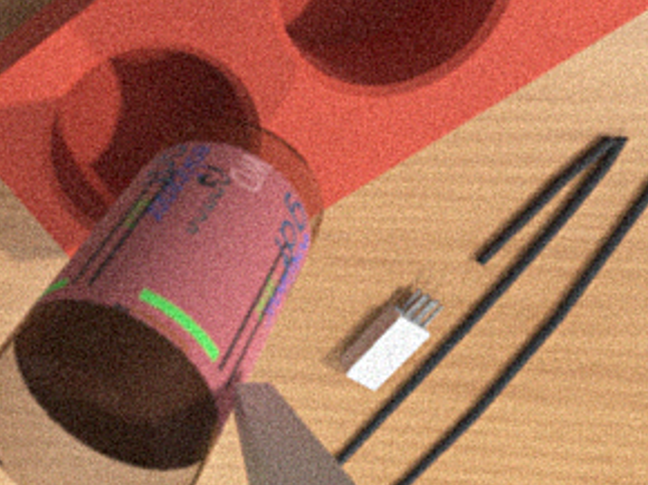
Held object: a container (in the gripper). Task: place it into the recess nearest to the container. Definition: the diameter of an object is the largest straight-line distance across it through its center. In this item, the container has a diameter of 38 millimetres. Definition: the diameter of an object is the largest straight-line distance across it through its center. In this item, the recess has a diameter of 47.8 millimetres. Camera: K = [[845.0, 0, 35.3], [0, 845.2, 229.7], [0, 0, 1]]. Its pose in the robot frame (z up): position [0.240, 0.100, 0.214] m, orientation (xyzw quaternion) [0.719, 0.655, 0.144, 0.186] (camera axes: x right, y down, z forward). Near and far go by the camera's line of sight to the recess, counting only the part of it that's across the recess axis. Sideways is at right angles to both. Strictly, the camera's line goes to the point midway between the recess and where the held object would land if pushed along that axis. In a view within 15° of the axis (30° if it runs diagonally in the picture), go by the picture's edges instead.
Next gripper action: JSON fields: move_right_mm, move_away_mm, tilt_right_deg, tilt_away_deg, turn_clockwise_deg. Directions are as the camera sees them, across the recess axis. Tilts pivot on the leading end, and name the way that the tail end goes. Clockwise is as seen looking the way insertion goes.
{"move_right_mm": -15.3, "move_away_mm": -8.0, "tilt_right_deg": 30, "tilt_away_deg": -1, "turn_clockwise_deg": 0}
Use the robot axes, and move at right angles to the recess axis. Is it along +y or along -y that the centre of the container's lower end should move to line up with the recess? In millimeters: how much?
16.8 mm -y
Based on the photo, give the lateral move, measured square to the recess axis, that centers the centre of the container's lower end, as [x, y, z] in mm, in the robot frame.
[-3.7, -16.8, 0.0]
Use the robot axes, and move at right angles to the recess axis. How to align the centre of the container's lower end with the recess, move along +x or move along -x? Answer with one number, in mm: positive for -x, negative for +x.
3.7
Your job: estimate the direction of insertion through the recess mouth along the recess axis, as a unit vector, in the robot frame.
[0.00, 0.00, -1.00]
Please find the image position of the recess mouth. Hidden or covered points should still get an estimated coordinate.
(150,149)
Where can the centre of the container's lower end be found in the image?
(236,192)
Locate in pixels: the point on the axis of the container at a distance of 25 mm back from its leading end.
(194,259)
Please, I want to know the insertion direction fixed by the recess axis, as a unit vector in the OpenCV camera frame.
[0.04, -0.46, 0.89]
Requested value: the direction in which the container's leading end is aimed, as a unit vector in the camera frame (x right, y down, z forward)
[0.50, -0.56, 0.67]
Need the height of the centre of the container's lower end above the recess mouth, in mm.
19.5
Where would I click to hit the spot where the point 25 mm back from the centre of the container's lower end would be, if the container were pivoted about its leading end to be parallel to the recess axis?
(259,247)
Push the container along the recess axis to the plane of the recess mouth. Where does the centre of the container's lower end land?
(222,158)
